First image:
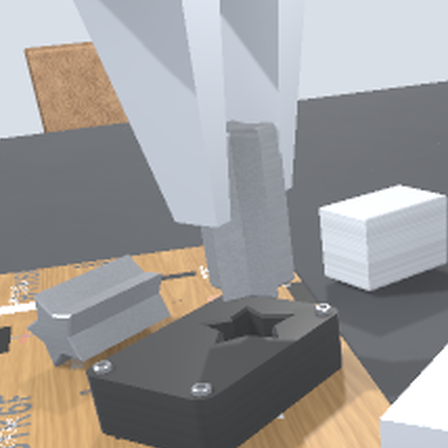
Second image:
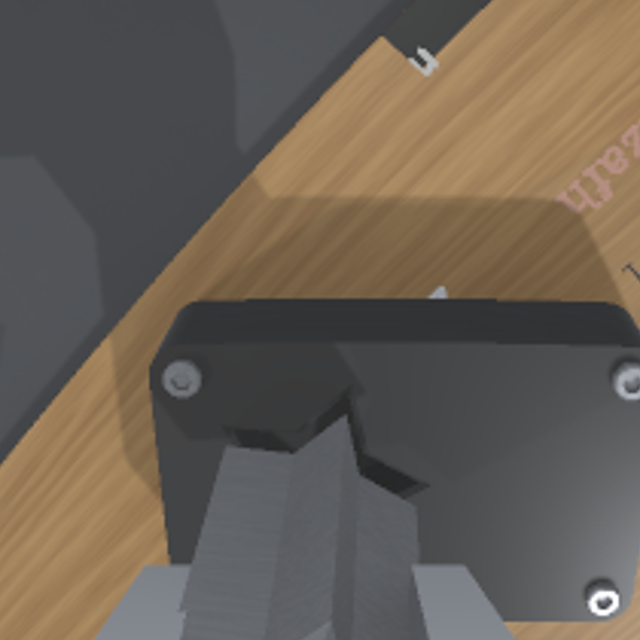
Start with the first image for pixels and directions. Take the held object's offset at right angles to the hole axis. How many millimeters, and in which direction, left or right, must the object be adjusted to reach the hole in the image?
3.7 mm, left
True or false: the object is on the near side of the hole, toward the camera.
True
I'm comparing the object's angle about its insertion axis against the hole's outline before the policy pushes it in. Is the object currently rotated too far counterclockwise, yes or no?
No.
